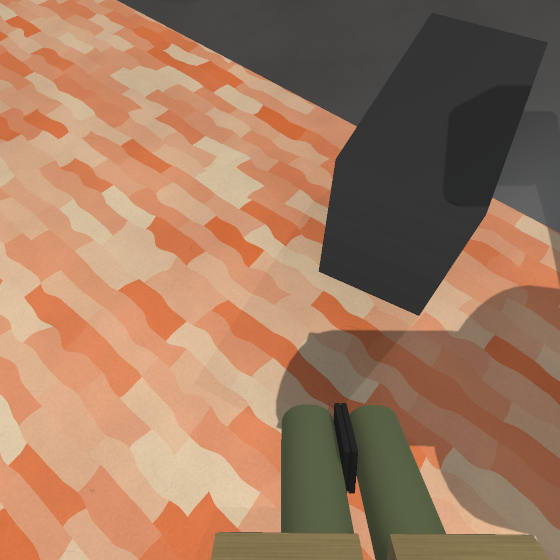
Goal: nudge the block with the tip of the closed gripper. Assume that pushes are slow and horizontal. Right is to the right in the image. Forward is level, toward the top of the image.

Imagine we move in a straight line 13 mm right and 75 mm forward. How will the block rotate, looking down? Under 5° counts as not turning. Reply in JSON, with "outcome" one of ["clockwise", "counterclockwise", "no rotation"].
{"outcome": "clockwise"}

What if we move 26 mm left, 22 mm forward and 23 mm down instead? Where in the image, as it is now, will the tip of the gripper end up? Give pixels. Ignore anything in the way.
(250, 368)
